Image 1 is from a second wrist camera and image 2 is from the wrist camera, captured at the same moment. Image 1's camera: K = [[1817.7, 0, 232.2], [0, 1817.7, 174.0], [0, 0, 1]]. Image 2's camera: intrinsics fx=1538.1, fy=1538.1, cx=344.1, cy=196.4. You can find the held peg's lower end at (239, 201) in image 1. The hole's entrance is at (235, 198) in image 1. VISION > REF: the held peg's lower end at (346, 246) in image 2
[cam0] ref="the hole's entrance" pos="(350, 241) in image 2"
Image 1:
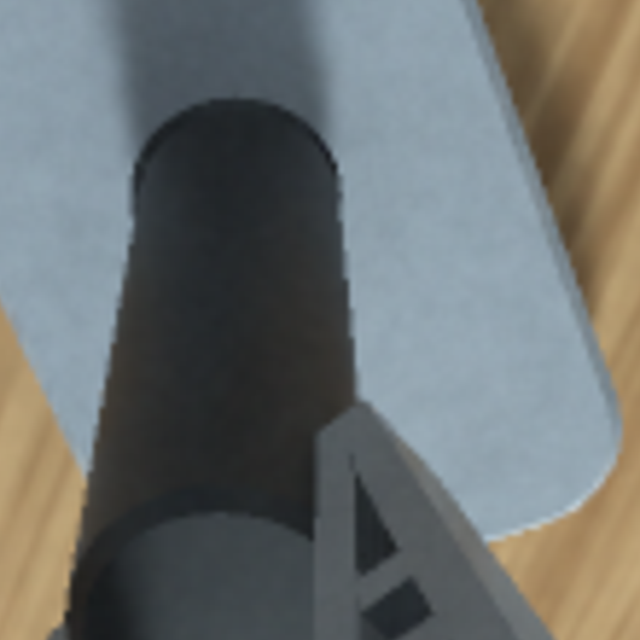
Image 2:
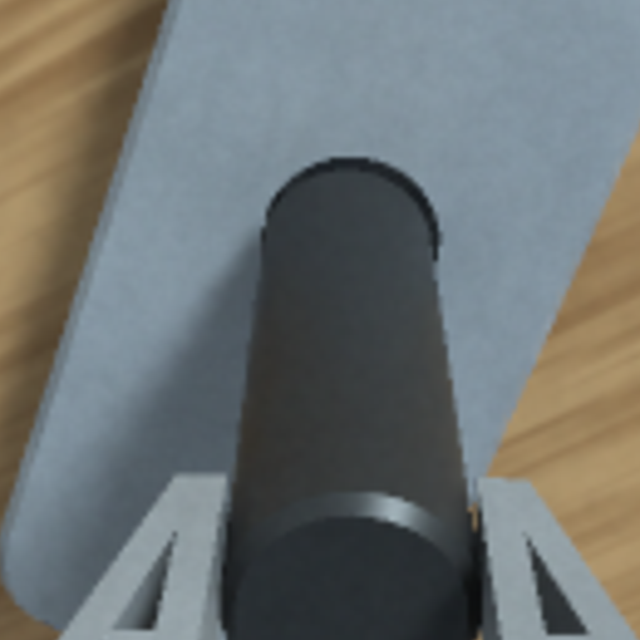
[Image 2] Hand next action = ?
It's lined up and straight, so guide it straight in.
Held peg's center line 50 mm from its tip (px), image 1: (228, 482)
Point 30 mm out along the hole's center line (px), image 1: (231, 340)
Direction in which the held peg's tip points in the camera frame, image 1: [0.02, -0.36, 0.93]
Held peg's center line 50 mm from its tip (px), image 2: (349, 487)
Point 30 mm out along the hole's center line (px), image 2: (350, 364)
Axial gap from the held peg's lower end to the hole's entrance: 1.5 mm
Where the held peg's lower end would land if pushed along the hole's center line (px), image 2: (346, 240)
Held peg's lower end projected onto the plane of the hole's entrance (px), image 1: (239, 195)
